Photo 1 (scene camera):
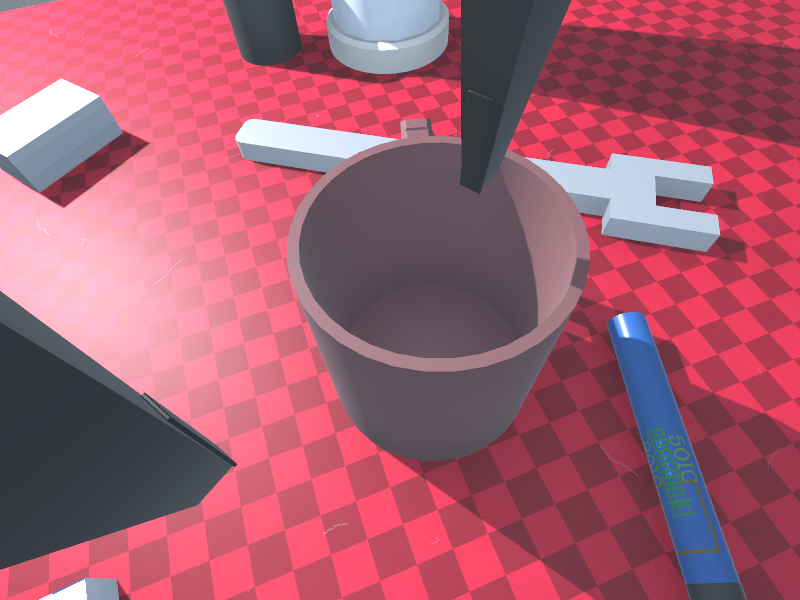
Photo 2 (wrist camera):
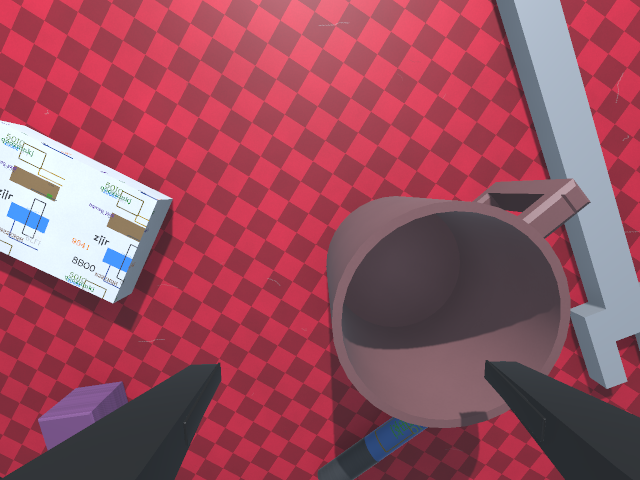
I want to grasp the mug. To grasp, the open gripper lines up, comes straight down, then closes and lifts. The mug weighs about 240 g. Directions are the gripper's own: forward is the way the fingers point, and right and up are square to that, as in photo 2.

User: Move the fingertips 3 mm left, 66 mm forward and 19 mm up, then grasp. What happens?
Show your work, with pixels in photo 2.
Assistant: Open fingertips: [251, 262] and [413, 260]
Their height above the table: 41 mm
Way in: clear.
The fingers overlap it by 47 mm from their tips.
Width at the pads: 5 mm
Once gripped, the pads press on it head-on.
Weight: about 240 g
Center of mass: [419, 274], 45 mm horizontally from the middle of where it's gripped
The pads can hold that.
Answer: It's held firmly, and lifts cleanly.
